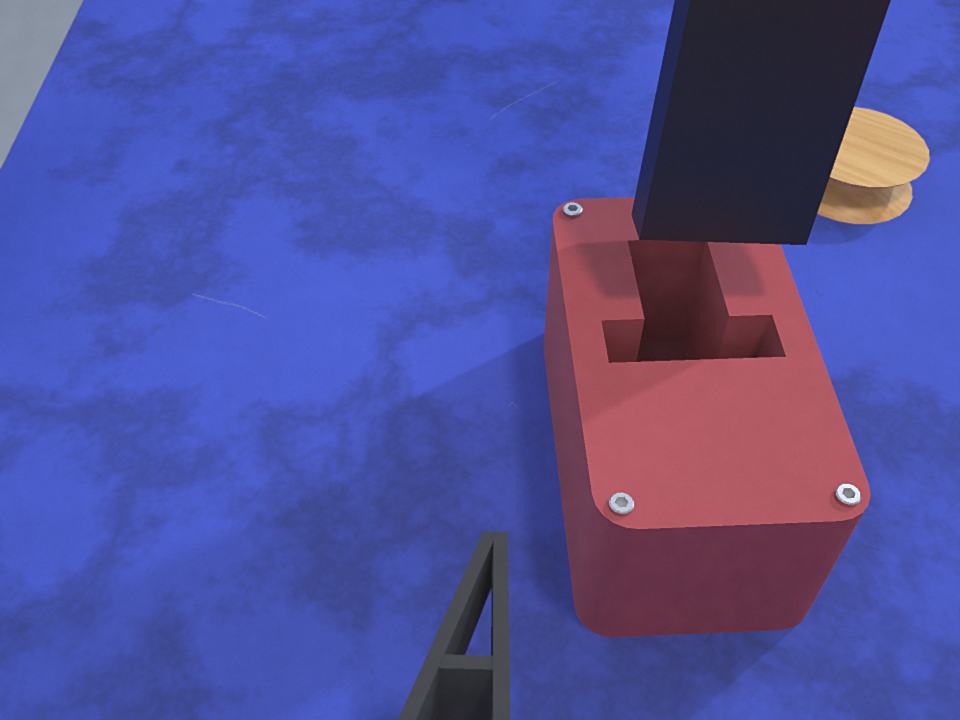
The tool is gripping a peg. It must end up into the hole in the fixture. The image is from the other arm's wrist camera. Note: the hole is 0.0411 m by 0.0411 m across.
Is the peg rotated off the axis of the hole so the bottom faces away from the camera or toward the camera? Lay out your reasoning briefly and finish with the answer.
If it were straight, the peg would be seen about 52° from end-on
It's seen about 61° from end-on
Its upper end leans 61 - 52 = 9° away from the camera, so its bottom points toward the camera
=> toward
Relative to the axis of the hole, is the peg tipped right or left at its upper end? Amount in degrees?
1° right
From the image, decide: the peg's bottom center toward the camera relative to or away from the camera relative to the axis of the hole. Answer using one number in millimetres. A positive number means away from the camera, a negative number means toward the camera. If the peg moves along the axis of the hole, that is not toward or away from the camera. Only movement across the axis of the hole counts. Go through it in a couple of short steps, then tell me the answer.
Bottom at (703, 197), hole at (681, 296)
Gap along the axis ≈ 20.0 mm
Pushed straight in, it lands at (690, 259)
Its miss has a component of 37.5 px away from the camera
Scale that way ≈ 2.77 px/mm
Offset = 37.5 / 2.77 = 13.5 mm
=> +13.5
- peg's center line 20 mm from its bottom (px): (723, 120)
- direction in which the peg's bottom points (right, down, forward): [-0.07, 0.76, 0.65]
